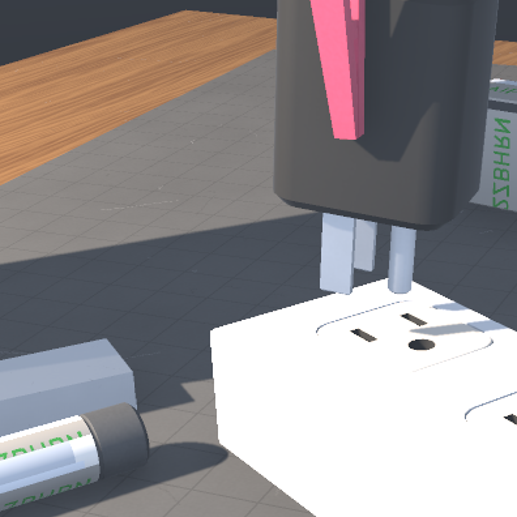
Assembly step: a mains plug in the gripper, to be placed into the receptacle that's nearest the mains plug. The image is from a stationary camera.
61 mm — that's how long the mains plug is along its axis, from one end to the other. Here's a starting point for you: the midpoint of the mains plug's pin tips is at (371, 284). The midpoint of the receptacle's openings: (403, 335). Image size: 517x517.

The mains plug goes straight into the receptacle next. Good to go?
No. Tilt the mains plug's back end 5° to the left and 2° away from the viewer, pivoting on its tip. Turn it 35° clockwise, as seen from its back end. Move the mains plug 6 mm to the right and 1 mm toward the viewer. Then push it straight in.
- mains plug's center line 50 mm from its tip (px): (387, 32)
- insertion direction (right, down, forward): [0.03, 0.89, 0.45]
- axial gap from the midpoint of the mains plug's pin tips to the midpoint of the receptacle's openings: 11 mm
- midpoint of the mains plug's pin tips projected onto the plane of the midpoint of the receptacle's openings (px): (372, 334)
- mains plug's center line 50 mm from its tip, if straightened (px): (364, 29)
